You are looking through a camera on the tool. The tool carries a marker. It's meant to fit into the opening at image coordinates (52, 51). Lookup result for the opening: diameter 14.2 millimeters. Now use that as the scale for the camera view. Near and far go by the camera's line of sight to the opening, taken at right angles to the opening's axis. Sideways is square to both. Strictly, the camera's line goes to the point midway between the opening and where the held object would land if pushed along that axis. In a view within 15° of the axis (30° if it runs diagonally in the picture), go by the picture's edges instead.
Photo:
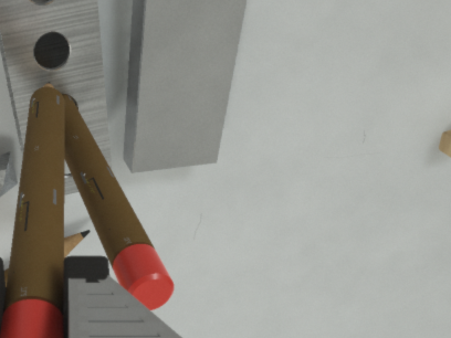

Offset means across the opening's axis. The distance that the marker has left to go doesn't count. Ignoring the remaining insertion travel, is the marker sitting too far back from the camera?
Yes.
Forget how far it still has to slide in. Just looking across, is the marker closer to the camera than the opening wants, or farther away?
farther away
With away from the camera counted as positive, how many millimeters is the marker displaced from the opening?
9.1 mm
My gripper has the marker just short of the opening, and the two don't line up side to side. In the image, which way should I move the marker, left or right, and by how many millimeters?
Right, 7.0 mm
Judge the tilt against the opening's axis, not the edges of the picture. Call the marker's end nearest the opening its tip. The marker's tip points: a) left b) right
b
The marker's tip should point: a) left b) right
a
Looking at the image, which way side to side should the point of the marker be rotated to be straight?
Left
